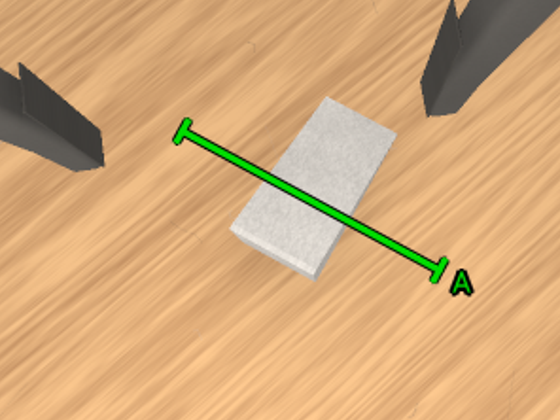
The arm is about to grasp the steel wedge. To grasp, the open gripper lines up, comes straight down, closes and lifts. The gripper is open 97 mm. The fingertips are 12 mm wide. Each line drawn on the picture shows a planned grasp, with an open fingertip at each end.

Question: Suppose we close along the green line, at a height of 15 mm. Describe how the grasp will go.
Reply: It's held firmly, and lifts cleanly.
